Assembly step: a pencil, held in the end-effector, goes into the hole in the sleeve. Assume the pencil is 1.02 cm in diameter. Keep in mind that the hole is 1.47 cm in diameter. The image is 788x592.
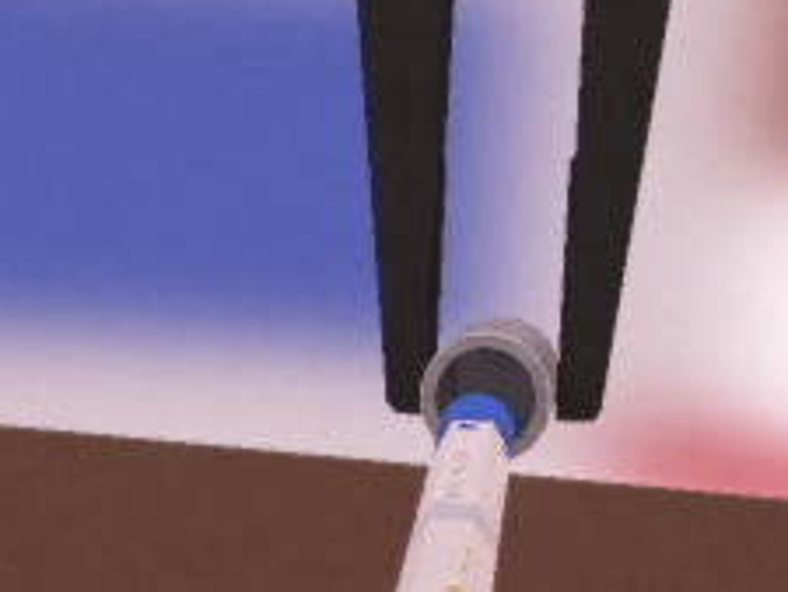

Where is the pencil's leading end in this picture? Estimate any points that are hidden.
(477, 427)
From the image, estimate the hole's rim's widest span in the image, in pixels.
103 px
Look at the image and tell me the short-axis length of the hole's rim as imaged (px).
100 px
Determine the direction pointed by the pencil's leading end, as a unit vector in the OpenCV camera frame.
[0.09, -0.48, 0.87]
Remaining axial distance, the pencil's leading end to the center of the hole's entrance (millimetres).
Hard to tell when looking along the axis: roughly 0 to 18 mm. A side view would help.
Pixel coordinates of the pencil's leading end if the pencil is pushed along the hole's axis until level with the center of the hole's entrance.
(485, 416)
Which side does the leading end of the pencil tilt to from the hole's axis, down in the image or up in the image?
Up
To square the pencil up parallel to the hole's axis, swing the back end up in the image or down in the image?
Up
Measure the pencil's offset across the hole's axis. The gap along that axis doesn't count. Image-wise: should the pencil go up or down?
Up
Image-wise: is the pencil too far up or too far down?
Too far down
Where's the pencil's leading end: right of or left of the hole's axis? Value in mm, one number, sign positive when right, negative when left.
0
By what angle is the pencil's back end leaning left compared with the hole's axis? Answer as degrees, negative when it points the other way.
-1
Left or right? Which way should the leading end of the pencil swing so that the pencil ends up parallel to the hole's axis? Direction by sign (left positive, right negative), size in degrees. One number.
-1
